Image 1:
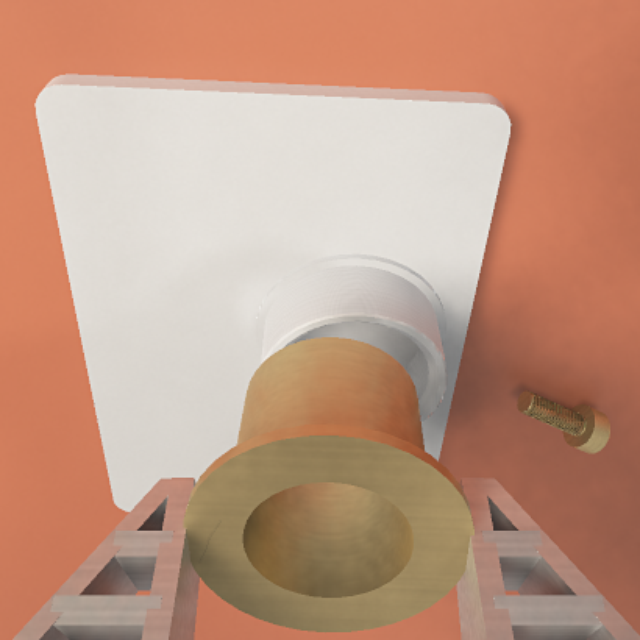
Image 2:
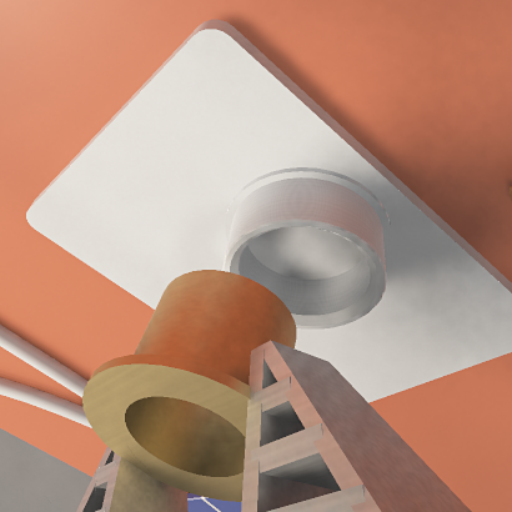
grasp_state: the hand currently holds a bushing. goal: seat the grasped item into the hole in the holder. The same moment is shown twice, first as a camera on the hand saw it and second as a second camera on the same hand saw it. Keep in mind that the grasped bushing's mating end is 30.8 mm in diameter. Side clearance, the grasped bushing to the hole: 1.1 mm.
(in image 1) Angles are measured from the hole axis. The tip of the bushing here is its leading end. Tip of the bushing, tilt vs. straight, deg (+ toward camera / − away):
-7°
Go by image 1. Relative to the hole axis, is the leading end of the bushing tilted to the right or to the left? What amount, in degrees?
right, 1°
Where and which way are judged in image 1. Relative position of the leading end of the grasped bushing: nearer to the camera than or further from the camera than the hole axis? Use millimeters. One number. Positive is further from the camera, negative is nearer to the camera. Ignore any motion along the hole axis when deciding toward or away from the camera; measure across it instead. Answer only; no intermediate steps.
-16.5
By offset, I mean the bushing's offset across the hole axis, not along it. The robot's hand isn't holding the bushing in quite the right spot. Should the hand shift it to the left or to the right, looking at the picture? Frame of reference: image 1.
It should shift it to the right.
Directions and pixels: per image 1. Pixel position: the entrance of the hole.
x=353, y=385
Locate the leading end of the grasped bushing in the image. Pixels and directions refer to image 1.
x=331, y=406
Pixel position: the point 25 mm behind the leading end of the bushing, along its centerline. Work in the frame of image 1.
x=328, y=526
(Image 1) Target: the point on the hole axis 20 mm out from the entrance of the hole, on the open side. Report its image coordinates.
x=357, y=464
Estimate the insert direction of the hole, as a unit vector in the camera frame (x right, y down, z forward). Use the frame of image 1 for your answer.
[-0.01, -0.56, 0.83]
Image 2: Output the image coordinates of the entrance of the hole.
x=302, y=280
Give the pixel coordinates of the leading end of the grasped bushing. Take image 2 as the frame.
x=227, y=321
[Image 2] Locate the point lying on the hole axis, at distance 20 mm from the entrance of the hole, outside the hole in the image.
x=297, y=348
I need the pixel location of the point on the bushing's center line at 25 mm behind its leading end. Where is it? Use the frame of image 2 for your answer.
x=191, y=424
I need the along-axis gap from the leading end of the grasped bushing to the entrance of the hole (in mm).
20.2 mm
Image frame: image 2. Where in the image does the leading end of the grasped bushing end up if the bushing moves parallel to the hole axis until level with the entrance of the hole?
x=240, y=254
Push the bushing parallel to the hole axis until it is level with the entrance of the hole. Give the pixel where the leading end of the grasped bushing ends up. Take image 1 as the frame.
x=330, y=328
